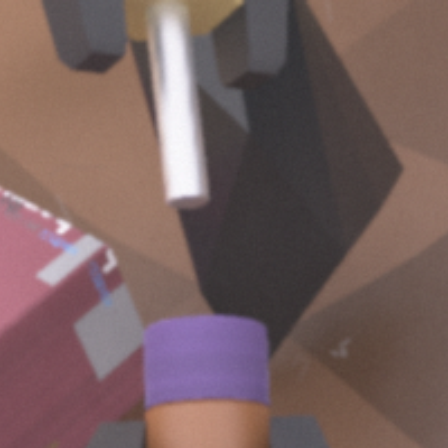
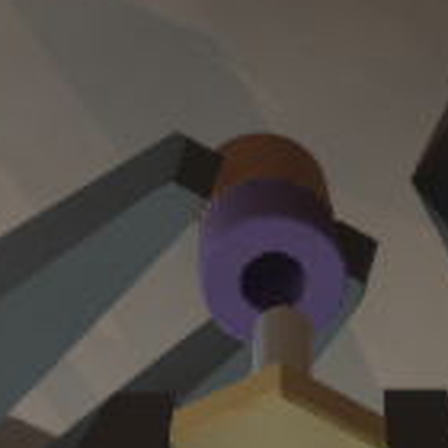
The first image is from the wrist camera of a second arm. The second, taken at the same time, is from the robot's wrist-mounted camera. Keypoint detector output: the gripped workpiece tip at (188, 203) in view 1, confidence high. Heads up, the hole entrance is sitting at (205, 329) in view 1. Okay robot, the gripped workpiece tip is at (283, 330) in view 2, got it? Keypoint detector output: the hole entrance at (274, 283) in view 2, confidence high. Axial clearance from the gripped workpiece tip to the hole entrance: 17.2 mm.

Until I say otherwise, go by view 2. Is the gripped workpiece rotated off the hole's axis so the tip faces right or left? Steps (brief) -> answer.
Tip at (283, 330)
20 mm back along its center line: (280, 432)
If it were straight, that would be at (299, 433)
The difference has a component of 18.8 px left
At about 11.43 px/mm, that's 18.8 / 11.43 = 1.6 mm
Its tail end leans asin(1.6 / 20) = 5° that way, so its tip points right
Answer: Right
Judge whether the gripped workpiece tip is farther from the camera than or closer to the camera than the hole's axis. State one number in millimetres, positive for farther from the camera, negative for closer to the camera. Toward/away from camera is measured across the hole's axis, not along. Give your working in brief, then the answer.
View 2: tip at (283, 330), hole at (274, 283)
View 1: tip at (188, 203), hole at (205, 329)
Let g be the gap along the axis, d the offset away from view 2's camera, and s the offset to the right in view 2
s ≈ 0.2 mm
In view 2 it looks 4.6 mm out along the axis: 0.43 g + 0.9 d = 4.6
In view 1 it looks 16.2 mm out along the axis: 0.98 g + 0.17 d - 0.12 s = 16.2
Solving: g = 17.1 mm, d = -3.1 mm
Answer: -3.1
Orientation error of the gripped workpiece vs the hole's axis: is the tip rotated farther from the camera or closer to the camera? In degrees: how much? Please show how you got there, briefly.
If it were straight, the gripped workpiece would be seen about 27° from end-on
It's seen about 27° from end-on
Its tail end leans 27 - 27 = 0°
Answer: 0°
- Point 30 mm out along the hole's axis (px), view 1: (197, 98)
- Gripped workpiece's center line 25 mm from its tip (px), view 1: (166, 14)
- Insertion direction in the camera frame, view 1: [0.04, 1.00, -0.07]
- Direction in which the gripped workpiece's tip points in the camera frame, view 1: [0.11, 0.99, -0.03]
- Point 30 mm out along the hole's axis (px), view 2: (295, 423)
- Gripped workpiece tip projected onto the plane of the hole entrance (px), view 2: (272, 255)
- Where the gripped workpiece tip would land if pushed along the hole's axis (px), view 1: (192, 334)
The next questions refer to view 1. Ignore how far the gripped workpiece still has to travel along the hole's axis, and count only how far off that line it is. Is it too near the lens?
No
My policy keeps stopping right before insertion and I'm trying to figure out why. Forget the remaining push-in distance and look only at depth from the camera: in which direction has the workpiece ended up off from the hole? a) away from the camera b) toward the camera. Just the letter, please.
a
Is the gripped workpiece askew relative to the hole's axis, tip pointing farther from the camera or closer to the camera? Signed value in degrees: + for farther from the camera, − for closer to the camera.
+2
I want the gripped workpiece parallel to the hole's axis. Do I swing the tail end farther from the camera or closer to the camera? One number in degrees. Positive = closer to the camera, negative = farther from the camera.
-2
